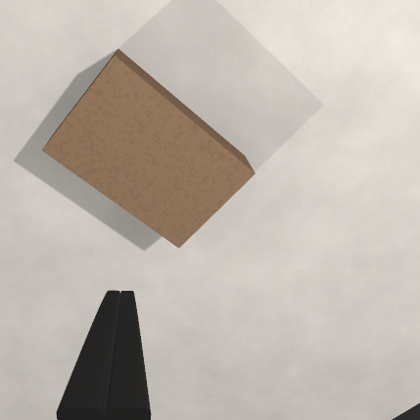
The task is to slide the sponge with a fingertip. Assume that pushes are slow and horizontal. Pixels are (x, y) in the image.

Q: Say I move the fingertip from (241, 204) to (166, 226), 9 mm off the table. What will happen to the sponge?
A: It slides, and turns clockwise by about 20° (seen from above).
